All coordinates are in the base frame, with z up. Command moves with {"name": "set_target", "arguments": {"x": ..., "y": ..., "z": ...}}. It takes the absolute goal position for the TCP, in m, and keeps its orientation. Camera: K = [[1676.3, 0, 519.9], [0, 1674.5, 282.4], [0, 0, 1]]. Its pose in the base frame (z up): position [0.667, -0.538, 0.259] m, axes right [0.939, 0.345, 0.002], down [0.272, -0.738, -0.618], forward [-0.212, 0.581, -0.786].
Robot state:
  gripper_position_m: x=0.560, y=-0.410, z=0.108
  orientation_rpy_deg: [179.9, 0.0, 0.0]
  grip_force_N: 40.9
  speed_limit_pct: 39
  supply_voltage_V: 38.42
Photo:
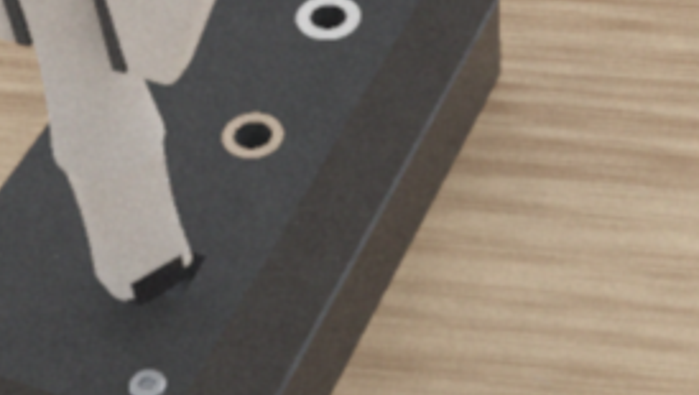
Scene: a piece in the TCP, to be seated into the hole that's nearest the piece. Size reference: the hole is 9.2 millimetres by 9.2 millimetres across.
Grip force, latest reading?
40.9 N
